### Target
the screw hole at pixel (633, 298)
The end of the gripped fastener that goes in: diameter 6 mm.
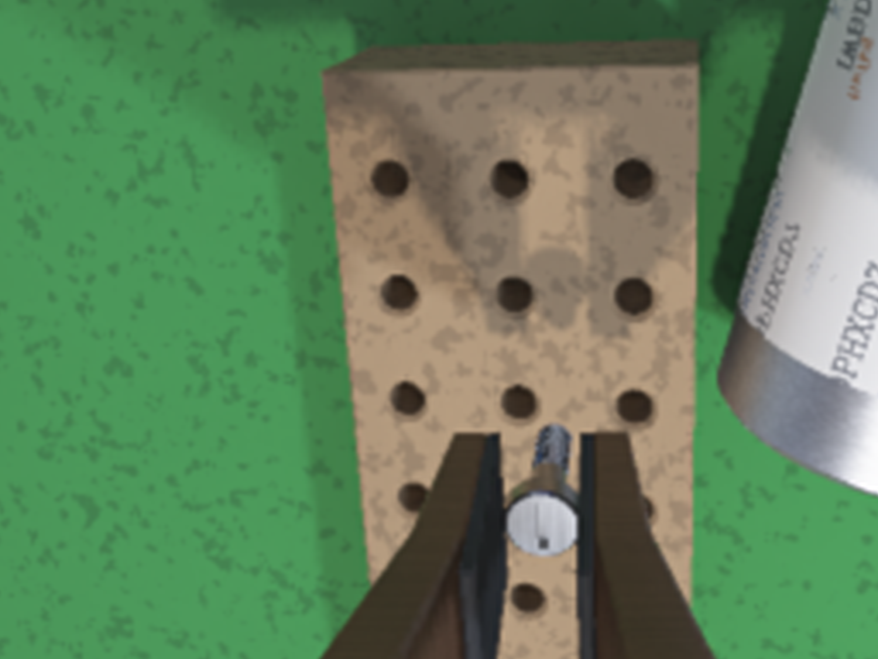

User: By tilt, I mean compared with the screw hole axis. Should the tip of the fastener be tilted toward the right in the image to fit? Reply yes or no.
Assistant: yes
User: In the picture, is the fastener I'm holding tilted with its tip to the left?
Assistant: Yes
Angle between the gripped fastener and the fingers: 4.2 deg
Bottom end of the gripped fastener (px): (554, 438)
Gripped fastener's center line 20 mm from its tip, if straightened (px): (538, 501)
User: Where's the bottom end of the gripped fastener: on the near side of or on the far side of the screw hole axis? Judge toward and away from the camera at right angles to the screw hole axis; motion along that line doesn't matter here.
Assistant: Far side
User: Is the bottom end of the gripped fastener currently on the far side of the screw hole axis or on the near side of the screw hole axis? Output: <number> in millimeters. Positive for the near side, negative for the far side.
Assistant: -15.9
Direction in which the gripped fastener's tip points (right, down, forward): [0.12, -0.35, 0.93]
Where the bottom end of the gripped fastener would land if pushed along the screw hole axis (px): (572, 365)
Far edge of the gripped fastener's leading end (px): (551, 452)
